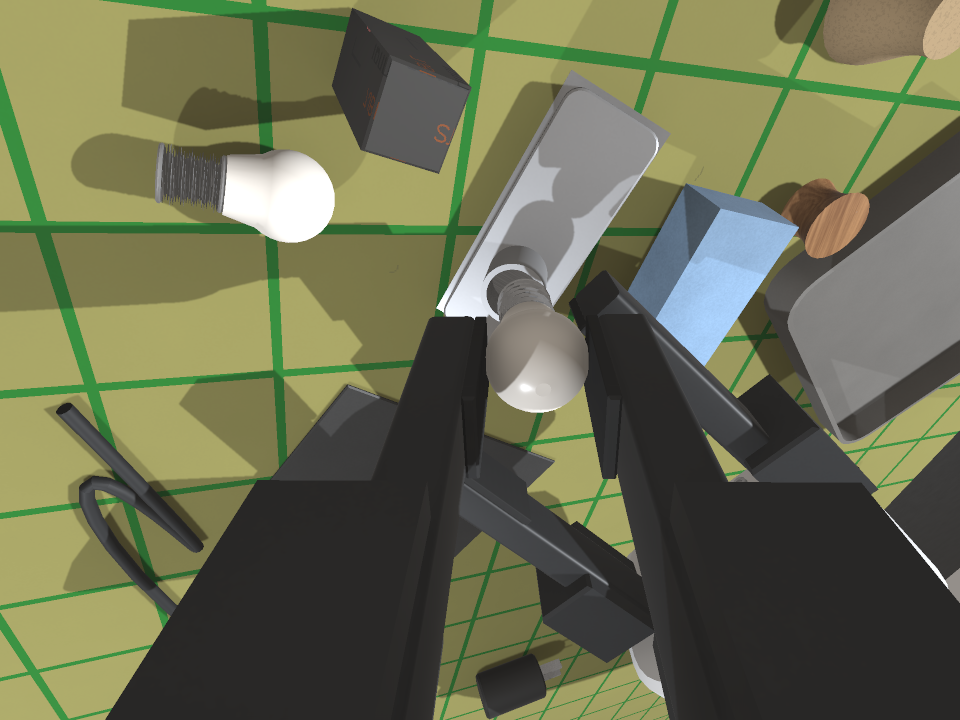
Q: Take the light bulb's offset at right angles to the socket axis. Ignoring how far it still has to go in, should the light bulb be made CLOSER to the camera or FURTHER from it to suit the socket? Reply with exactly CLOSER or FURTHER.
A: FURTHER
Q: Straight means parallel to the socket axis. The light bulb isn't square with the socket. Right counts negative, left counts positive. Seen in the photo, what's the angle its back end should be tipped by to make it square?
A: 10°
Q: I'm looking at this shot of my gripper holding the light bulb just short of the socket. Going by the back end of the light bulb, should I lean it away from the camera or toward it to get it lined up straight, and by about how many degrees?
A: Toward the camera, 3°
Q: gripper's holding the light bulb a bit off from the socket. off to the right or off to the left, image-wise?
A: to the right
